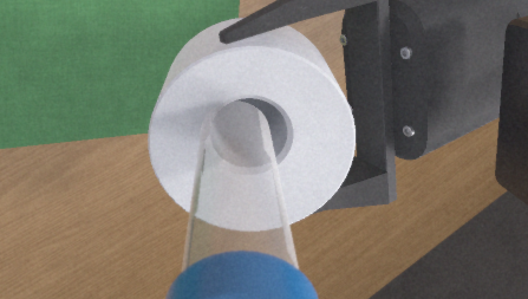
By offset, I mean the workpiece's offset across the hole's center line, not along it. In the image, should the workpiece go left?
No
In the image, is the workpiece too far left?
Yes
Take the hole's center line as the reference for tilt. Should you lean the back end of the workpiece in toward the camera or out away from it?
away
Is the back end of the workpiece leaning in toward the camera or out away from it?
toward
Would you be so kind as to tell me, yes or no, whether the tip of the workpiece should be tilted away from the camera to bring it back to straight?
No
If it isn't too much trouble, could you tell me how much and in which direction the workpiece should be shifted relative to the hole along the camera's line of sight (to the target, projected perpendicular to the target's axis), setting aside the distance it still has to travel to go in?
3 mm away from the camera
